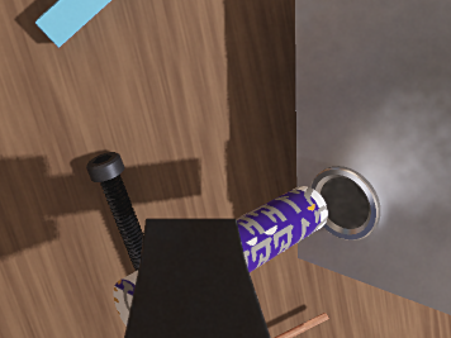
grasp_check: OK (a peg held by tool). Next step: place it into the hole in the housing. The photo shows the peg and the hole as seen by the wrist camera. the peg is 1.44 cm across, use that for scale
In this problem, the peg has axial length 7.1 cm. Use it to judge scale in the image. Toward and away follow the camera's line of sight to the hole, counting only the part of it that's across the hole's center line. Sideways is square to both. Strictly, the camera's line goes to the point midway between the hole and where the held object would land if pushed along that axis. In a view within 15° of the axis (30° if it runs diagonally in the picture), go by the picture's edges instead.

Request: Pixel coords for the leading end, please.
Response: [307, 208]

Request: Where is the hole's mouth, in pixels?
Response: [341, 204]

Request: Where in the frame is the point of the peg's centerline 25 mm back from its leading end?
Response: [256, 237]

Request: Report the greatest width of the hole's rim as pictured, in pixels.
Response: 57 px

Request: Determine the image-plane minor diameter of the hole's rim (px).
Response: 44 px

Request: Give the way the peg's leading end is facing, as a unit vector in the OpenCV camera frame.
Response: [0.72, -0.25, 0.65]

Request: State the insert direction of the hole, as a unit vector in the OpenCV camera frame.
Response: [0.71, -0.26, 0.65]

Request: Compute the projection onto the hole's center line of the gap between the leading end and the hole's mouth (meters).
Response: 0.008 m

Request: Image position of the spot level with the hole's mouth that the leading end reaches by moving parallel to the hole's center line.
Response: [321, 199]

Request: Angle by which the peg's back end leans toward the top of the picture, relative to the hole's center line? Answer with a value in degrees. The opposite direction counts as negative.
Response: 1

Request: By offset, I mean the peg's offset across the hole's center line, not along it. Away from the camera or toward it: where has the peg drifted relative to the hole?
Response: Away from it

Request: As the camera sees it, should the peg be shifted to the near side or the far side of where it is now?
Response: the near side

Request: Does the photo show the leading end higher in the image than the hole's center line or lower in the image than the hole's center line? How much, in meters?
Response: Higher, 0.005 m

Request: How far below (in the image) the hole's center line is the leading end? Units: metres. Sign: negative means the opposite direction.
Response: -0.005
